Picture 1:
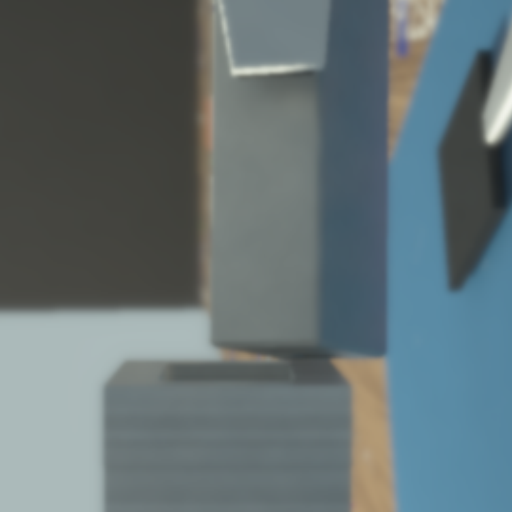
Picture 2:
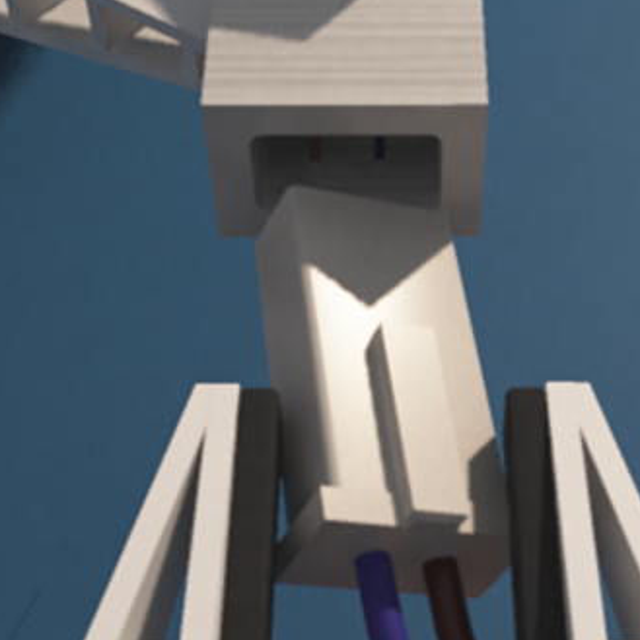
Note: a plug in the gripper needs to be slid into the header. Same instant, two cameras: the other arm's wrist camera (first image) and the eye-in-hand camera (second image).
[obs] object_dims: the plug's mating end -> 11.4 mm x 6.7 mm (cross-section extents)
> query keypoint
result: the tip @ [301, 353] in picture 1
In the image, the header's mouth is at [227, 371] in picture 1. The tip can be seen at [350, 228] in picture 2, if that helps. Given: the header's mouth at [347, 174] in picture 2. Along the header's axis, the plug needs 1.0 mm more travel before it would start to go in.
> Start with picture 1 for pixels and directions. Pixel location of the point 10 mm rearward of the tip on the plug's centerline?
[303, 178]
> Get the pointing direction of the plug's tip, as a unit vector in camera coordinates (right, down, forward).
[-0.01, 1.00, -0.04]
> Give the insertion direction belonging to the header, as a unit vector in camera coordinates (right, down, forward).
[0.00, 0.99, 0.10]
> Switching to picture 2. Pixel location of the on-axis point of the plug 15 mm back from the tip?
[382, 421]
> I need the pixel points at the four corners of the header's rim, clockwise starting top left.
[248, 135], [443, 134], [440, 211], [256, 211]
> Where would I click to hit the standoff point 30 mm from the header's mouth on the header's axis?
[338, 607]
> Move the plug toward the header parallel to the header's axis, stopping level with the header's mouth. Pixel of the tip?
[350, 216]
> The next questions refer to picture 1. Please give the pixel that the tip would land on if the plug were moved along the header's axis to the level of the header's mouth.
[301, 371]
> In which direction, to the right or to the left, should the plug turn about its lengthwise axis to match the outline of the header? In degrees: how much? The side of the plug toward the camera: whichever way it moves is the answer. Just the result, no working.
25 degrees right
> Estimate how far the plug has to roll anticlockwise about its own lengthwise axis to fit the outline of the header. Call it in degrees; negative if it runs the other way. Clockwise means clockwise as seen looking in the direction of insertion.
25
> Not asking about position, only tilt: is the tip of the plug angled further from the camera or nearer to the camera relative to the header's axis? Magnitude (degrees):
8 degrees nearer
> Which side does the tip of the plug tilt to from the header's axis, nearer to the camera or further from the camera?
Nearer
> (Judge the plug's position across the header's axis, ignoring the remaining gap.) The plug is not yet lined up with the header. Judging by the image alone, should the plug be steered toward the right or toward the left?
Toward the left
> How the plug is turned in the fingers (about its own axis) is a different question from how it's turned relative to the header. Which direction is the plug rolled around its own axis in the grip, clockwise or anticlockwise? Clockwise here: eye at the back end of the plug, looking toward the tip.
Clockwise
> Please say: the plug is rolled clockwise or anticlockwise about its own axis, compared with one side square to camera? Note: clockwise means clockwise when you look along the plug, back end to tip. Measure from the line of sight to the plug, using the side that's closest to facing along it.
Clockwise
